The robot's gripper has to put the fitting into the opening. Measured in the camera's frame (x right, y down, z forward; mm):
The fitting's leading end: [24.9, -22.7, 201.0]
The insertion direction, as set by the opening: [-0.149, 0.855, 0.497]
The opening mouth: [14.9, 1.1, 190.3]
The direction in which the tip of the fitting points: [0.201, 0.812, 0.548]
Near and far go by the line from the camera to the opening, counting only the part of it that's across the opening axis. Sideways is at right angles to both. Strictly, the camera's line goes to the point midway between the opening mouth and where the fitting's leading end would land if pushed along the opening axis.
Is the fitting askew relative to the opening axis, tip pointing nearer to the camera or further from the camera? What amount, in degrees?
8 deg further

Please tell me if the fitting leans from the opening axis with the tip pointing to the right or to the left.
right

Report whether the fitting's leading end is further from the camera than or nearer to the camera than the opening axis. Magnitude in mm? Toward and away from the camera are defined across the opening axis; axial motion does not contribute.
22.3 mm further

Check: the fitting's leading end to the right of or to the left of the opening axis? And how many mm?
3.6 mm right
